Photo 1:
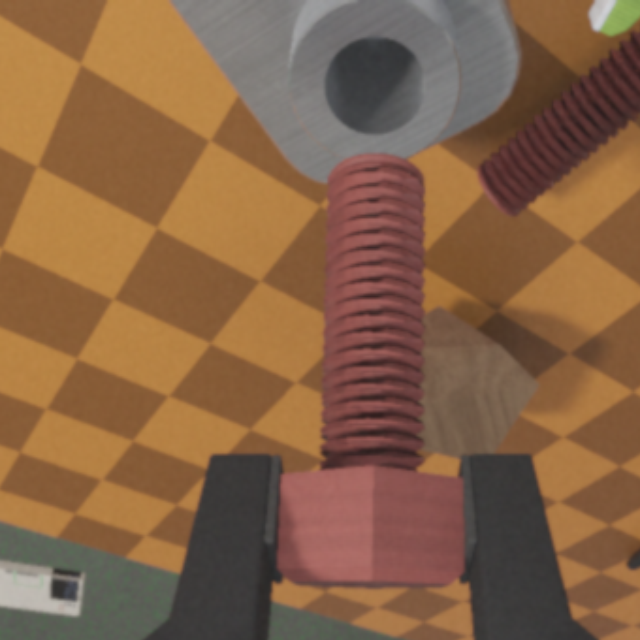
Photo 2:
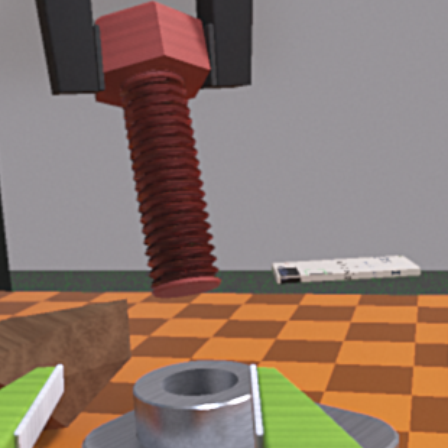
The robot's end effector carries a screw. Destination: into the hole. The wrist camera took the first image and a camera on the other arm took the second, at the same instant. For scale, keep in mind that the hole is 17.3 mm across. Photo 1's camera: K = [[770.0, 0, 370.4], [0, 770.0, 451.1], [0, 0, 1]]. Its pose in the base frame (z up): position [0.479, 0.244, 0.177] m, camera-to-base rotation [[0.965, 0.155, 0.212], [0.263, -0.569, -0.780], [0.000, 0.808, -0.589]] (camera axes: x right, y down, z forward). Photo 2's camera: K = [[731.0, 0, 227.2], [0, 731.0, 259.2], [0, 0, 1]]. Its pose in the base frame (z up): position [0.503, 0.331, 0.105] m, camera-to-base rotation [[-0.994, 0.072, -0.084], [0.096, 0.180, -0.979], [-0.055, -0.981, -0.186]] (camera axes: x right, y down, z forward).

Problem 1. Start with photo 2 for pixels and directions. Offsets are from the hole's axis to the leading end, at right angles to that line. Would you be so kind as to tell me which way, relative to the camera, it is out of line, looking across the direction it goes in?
Away from the camera
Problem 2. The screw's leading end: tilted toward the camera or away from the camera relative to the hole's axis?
Toward
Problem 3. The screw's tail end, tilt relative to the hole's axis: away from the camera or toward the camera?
Away
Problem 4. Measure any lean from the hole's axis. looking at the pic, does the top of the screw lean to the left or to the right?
left
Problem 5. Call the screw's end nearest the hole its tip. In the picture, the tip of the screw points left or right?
right
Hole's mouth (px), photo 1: (374, 88)
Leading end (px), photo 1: (376, 179)
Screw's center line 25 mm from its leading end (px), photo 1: (374, 326)
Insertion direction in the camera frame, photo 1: [0.00, -0.81, 0.59]
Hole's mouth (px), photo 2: (199, 381)
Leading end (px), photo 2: (186, 290)
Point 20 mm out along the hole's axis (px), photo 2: (193, 293)
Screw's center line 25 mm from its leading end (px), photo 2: (168, 184)
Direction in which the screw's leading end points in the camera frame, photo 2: [0.18, 0.96, -0.20]
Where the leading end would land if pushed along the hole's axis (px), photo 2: (192, 375)
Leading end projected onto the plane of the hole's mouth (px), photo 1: (376, 111)
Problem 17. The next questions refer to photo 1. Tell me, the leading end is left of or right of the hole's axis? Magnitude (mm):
0 mm
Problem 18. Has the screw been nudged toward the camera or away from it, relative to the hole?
Away from it
